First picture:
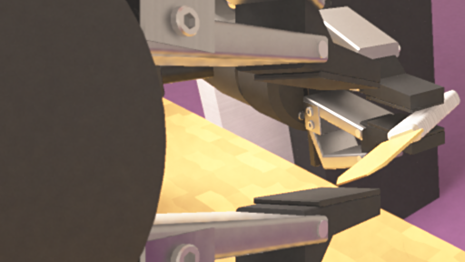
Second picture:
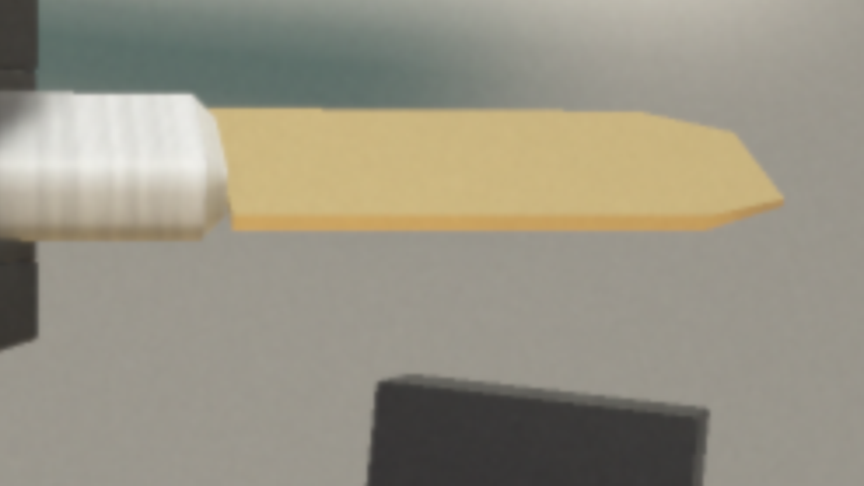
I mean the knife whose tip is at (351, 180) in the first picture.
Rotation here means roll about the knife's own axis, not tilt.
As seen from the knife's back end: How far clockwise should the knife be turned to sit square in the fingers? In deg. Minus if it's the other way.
-24

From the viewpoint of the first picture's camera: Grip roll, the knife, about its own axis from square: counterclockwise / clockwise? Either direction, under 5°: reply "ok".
counterclockwise

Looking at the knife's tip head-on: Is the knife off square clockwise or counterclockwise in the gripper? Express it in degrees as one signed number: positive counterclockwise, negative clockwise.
24
